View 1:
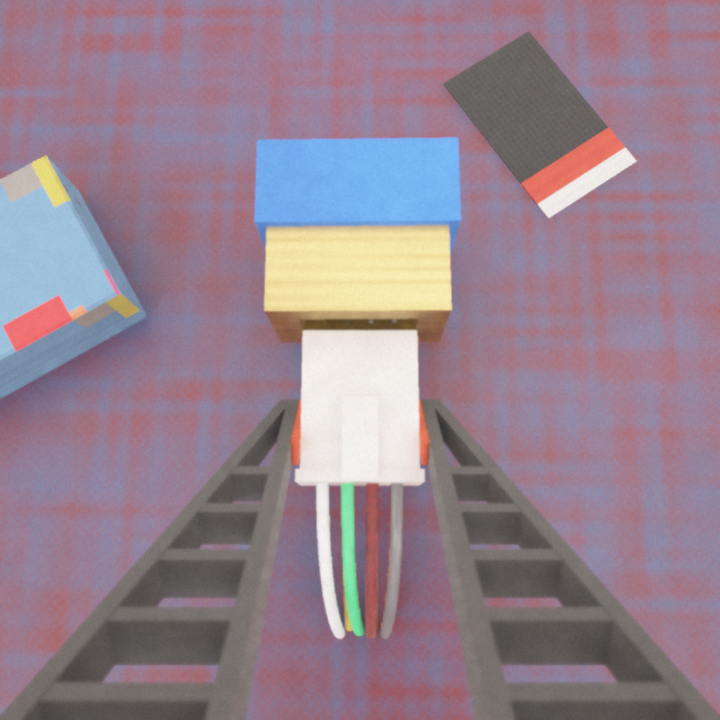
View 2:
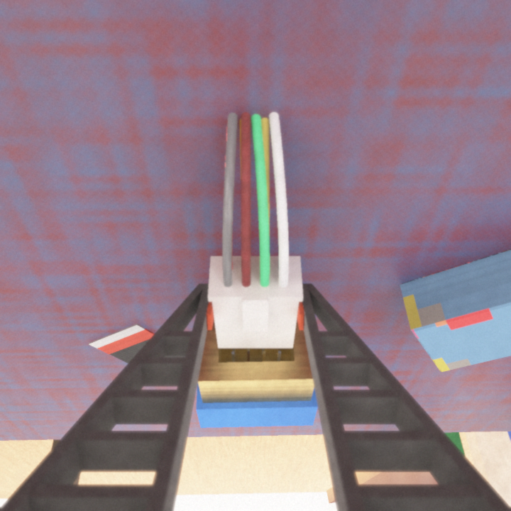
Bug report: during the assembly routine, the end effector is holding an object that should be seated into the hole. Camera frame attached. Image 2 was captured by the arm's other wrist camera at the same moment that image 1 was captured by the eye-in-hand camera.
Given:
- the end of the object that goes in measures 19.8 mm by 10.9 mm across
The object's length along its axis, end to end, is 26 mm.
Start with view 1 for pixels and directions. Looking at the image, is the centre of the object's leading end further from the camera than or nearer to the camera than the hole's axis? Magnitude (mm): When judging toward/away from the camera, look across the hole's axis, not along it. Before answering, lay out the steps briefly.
View 1: leading end at (360, 337), hole at (359, 327)
View 2: leading end at (255, 330), hole at (256, 342)
Let g be the gap along the axis, d the offset away from view 1's camera, and s the offset to the right in view 1
s ≈ 0.2 mm
In view 1 it looks 1.8 mm out along the axis: 0.97 g + 0.26 d = 1.8
In view 2 it looks 3.4 mm out along the axis: 0.47 g + 0.88 d = 3.4
Solving: g = 1.0 mm, d = 3.4 mm
Final answer: Further, 3.4 mm
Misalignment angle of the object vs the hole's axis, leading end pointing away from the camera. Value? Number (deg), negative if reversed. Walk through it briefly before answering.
If it were straight, the object would be seen about 76° from end-on
It's seen about 75° from end-on
Its back end leans 76 - 75 = 1° nearer to the camera, so its leading end points further from the camera
Final answer: 1
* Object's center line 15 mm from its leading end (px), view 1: (360, 420)
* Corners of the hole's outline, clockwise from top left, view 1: (298, 319), (417, 318), (414, 335), (305, 335)
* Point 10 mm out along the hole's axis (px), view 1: (359, 383)
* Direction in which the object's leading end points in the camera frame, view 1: [0.00, -0.97, 0.23]
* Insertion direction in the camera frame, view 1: [0.00, -0.98, 0.22]
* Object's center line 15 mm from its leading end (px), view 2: (255, 301)
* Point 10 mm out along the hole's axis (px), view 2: (256, 324)
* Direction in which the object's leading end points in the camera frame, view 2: [0.00, 0.60, 0.80]
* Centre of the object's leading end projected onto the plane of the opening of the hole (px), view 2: (255, 332)
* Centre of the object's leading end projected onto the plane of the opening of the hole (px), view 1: (360, 332)
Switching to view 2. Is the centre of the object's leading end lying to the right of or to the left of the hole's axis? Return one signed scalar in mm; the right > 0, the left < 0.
-0.2
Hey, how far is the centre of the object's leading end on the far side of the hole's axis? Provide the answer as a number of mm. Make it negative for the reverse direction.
3.3
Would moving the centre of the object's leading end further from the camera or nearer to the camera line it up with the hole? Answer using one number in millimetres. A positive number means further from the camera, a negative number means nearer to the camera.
-3.3
